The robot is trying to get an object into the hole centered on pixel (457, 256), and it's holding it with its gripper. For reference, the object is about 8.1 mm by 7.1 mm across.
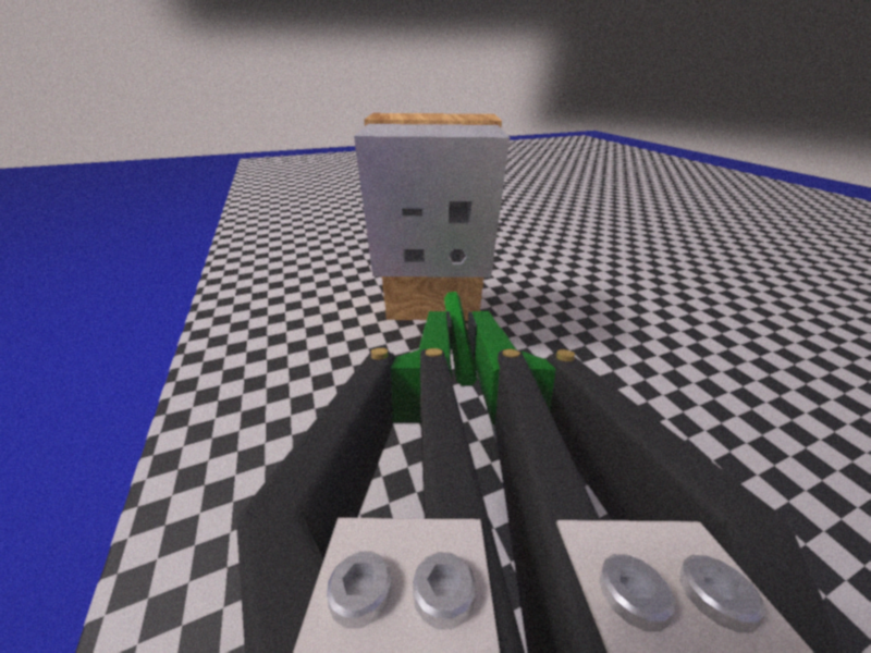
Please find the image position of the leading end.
[452, 297]

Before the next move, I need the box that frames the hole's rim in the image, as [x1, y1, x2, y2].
[449, 249, 465, 263]

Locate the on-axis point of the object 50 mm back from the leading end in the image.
[464, 367]

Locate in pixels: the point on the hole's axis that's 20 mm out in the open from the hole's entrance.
[459, 276]

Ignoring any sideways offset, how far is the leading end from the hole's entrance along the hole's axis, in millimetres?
13.8 mm

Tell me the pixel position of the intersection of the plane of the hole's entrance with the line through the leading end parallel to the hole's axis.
[451, 283]

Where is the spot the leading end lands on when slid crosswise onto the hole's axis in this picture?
[458, 269]

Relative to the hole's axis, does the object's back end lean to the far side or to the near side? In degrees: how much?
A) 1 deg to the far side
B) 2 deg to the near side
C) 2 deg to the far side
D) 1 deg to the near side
B

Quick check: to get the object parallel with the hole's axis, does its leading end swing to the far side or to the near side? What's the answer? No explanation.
near side

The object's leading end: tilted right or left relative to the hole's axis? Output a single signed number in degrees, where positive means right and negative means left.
-4

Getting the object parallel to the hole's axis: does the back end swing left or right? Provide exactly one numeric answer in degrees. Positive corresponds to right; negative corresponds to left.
-4

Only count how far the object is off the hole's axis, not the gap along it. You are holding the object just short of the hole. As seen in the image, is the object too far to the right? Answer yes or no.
No

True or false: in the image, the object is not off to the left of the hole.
False

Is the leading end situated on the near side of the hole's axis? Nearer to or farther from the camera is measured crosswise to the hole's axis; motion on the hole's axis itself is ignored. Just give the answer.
no
